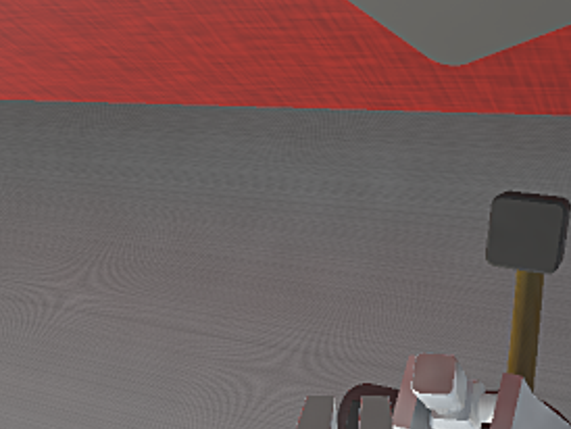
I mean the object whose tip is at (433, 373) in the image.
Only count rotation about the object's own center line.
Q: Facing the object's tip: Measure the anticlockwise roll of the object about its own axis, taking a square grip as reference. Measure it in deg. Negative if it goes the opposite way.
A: 7

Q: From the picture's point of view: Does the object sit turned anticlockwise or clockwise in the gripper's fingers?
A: anticlockwise

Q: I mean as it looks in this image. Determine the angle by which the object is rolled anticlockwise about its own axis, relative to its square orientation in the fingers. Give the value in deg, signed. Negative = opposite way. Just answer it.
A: 7
